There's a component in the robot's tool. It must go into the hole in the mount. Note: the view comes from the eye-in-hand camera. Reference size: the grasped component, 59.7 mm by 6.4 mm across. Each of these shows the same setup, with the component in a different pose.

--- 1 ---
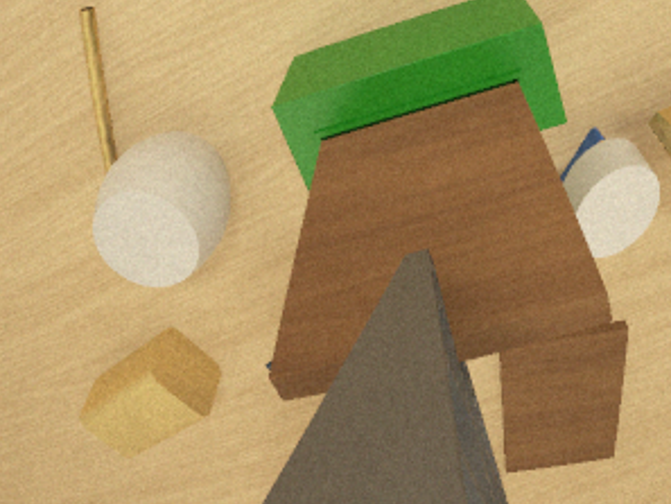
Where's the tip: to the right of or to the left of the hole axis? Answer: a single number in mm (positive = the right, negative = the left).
0
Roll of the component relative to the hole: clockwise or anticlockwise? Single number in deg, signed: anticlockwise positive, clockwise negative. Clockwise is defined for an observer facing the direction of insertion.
0.0
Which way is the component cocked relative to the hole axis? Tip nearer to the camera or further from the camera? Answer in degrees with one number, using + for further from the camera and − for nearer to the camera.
0.0
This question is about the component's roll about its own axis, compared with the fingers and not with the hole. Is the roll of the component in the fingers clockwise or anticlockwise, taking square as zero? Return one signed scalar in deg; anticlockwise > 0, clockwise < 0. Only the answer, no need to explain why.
0.0
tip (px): x=421, y=121
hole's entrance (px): x=421, y=118
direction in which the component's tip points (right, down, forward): [0.00, -0.45, 0.89]

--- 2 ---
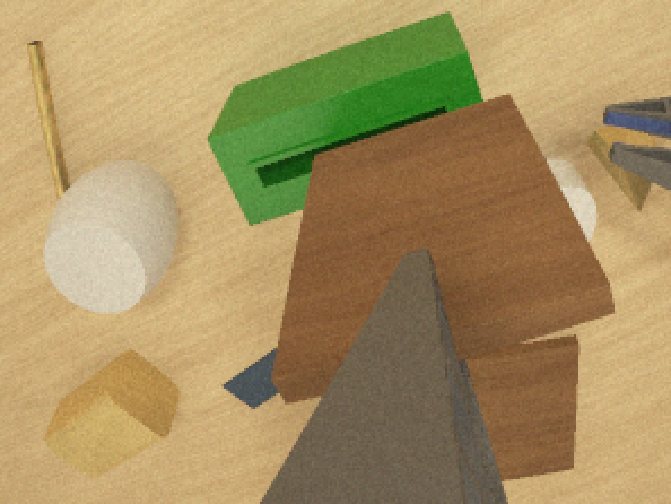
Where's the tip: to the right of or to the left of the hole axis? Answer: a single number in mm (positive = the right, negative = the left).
19
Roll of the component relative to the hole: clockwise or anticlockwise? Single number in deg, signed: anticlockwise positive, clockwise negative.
-0.3
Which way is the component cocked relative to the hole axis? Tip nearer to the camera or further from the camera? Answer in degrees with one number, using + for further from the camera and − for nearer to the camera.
2.0
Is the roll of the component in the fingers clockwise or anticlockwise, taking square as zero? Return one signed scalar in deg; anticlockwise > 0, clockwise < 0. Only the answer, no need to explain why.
0.0
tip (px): x=414, y=133
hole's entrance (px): x=351, y=148
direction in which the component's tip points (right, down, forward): [-0.03, -0.40, 0.91]

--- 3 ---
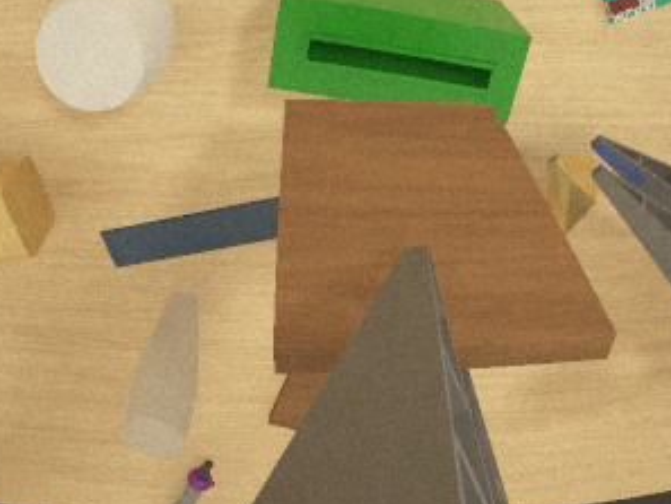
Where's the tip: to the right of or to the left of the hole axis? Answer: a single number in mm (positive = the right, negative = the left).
-6
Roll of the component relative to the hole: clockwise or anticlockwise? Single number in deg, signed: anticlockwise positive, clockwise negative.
7.3
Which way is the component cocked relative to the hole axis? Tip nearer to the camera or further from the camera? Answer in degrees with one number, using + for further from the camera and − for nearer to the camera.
-1.9
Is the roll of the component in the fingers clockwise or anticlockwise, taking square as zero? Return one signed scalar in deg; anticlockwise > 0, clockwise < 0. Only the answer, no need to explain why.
-22.7
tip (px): x=389, y=110
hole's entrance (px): x=400, y=64
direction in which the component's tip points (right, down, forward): [-0.12, -0.49, 0.87]

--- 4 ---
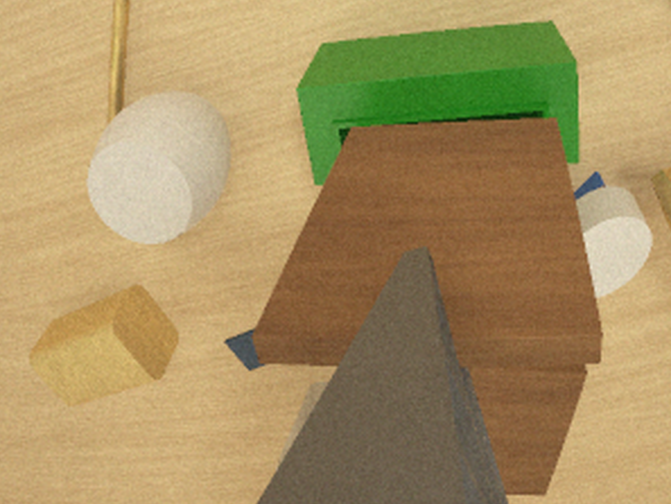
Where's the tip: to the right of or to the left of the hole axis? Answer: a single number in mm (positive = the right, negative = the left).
4
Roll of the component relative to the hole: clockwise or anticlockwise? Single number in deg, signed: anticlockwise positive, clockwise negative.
-1.2
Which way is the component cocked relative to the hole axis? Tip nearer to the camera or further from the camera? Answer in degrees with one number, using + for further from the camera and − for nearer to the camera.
1.2
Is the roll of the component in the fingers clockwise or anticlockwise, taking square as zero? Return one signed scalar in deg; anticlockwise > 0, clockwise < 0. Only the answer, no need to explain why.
-12.3
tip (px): x=453, y=132
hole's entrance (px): x=441, y=130
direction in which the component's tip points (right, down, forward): [0.12, -0.42, 0.90]

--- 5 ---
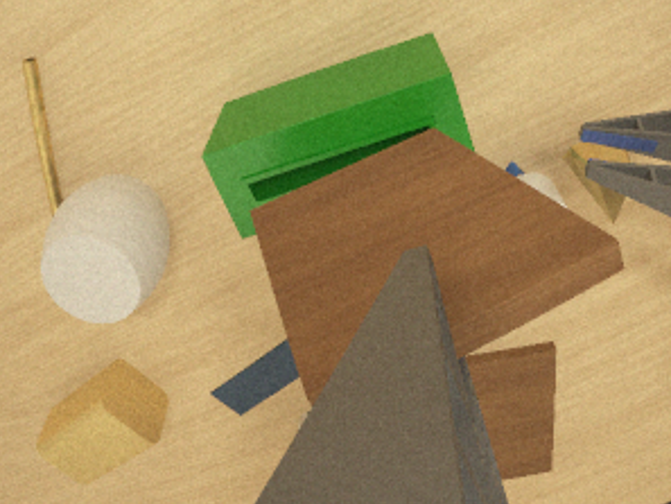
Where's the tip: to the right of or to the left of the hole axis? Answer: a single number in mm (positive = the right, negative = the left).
2
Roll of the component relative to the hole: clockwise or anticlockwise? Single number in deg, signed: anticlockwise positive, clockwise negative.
0.6
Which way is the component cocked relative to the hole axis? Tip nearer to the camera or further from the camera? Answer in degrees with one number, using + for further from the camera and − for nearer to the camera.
10.8
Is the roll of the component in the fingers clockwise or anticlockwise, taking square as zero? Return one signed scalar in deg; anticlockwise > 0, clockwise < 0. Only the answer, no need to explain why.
-0.7
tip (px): x=346, y=177
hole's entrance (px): x=340, y=164
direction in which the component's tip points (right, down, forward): [-0.29, -0.24, 0.93]

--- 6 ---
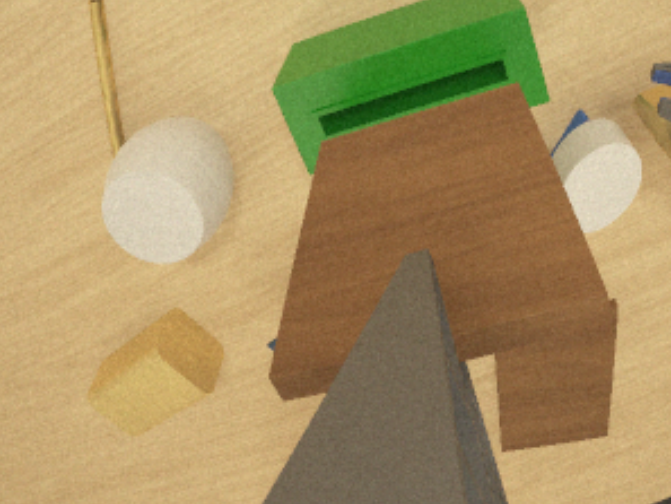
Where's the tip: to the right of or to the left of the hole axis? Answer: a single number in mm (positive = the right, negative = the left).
2
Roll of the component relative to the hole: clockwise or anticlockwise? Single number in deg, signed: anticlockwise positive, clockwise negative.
-0.4
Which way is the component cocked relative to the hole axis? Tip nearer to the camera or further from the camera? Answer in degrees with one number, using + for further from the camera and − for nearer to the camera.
0.0
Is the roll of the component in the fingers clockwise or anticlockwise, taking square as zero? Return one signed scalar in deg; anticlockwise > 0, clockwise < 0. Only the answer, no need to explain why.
0.0
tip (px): x=421, y=121
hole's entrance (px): x=412, y=98
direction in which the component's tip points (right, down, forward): [0.00, -0.45, 0.89]
